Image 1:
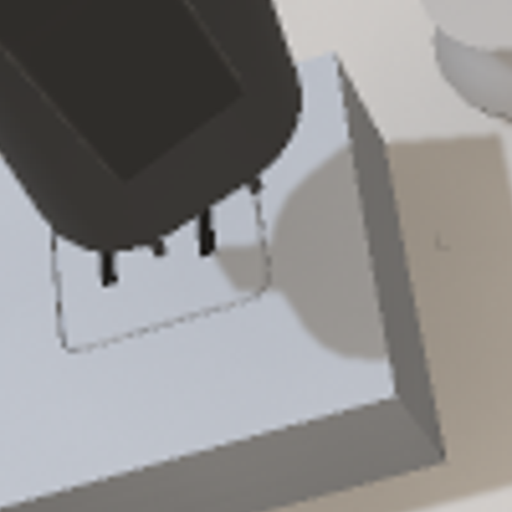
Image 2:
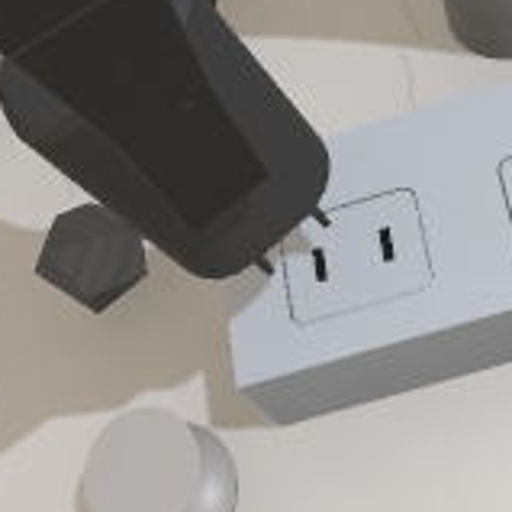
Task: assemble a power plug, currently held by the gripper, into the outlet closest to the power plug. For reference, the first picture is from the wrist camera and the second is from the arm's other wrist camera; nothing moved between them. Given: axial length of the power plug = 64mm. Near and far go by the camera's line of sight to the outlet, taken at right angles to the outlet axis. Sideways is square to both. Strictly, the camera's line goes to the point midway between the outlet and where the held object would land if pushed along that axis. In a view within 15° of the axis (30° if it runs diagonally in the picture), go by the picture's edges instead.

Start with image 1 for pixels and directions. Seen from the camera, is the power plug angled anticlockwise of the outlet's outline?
Yes
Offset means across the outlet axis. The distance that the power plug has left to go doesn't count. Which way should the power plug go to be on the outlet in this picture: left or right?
left
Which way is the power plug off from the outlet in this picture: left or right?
right
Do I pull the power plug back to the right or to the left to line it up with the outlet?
left
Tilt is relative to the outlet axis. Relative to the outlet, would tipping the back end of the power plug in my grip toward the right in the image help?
No
